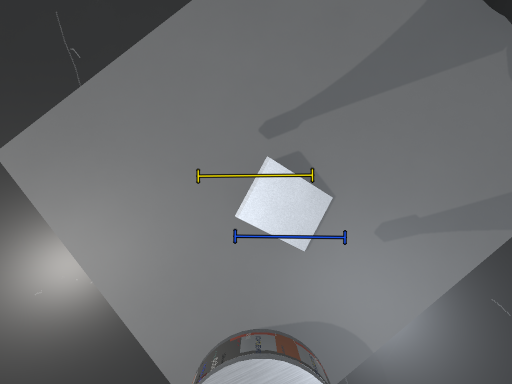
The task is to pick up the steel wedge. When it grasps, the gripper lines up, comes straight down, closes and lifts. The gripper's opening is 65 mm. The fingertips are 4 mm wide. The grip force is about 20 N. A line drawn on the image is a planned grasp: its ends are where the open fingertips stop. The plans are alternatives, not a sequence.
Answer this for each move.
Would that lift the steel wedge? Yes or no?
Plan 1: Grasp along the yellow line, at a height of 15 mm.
No
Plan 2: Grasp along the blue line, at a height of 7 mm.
No
